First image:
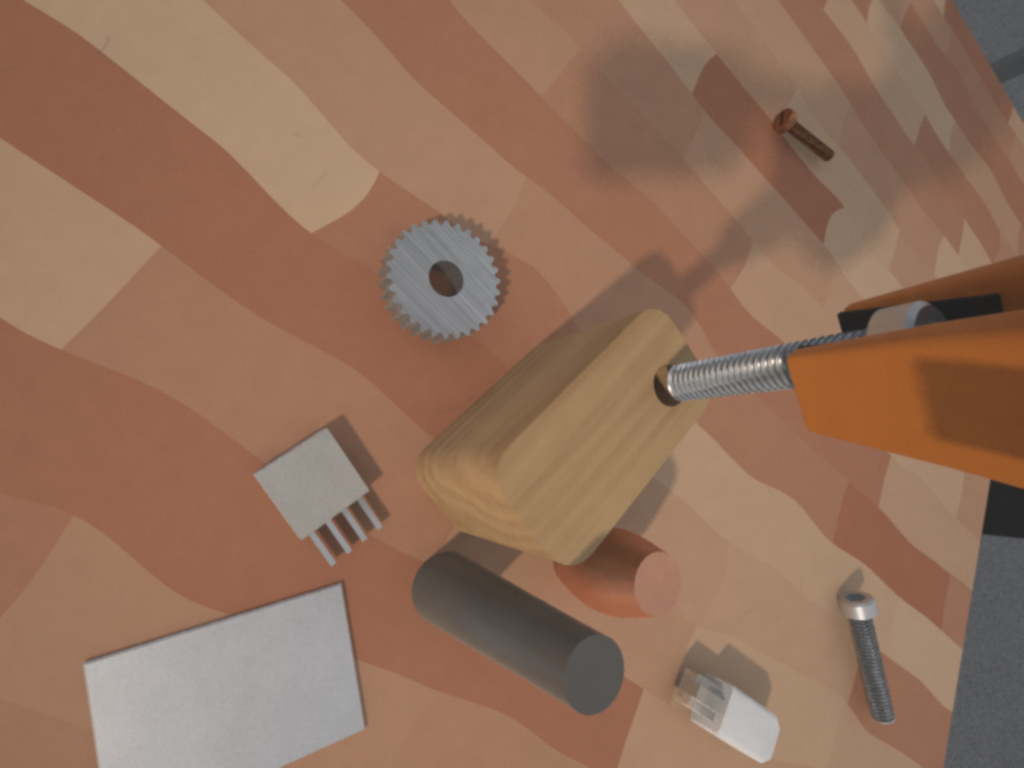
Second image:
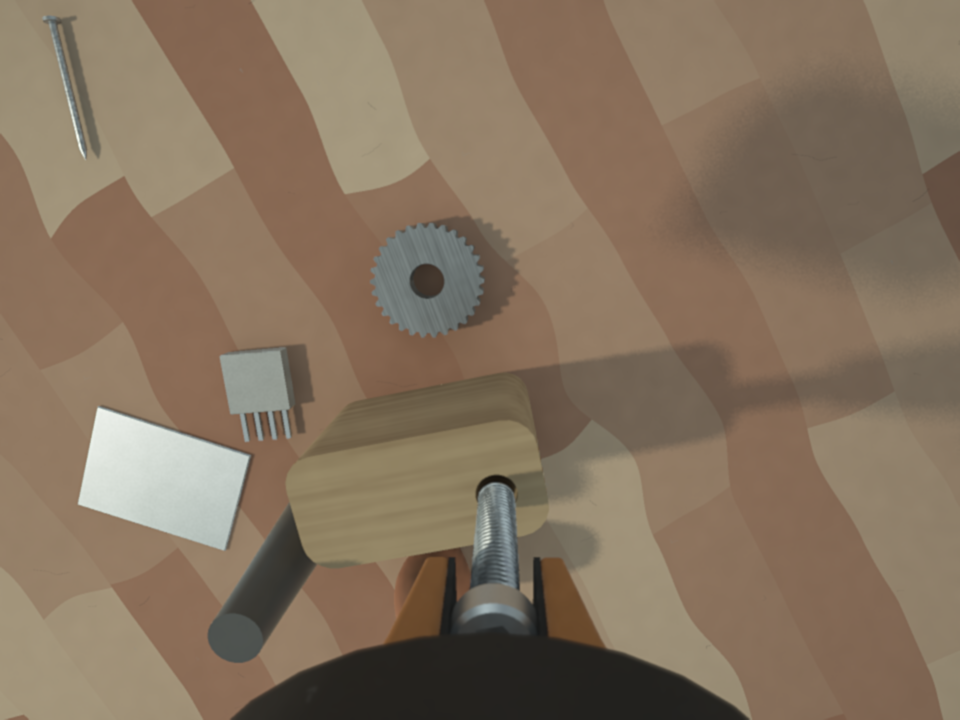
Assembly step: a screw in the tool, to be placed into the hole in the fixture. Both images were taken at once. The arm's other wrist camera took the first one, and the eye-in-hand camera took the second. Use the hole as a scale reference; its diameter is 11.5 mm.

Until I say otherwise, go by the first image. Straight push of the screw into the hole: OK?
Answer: Yes. It's lined up and straight, so guide it straight in.
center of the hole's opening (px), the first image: [669, 385]
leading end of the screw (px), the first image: [679, 382]
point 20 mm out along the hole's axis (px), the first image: [731, 376]
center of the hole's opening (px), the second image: [496, 494]
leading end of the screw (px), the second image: [496, 499]
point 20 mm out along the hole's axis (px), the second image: [496, 530]
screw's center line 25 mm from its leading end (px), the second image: [495, 548]
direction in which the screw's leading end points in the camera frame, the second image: [0.04, -0.20, 0.98]
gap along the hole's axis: 3.7 mm
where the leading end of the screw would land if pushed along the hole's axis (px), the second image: [496, 493]
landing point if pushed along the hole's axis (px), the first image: [669, 384]
